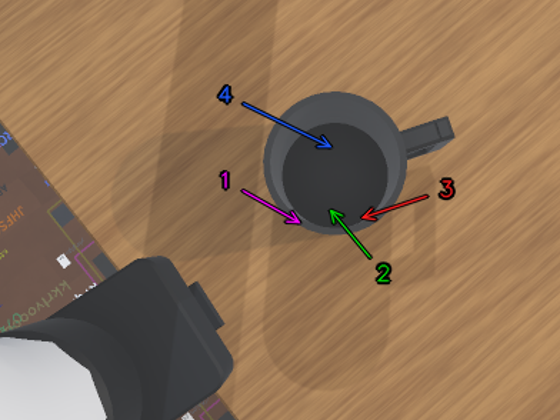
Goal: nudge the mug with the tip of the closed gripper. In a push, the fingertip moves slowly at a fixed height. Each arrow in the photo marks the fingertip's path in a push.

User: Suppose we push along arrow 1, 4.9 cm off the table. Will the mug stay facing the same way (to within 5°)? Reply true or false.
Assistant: false

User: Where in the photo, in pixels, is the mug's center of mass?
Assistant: (345, 167)

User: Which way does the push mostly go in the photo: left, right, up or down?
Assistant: right

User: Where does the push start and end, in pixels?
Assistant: From (242, 190) to (298, 222)
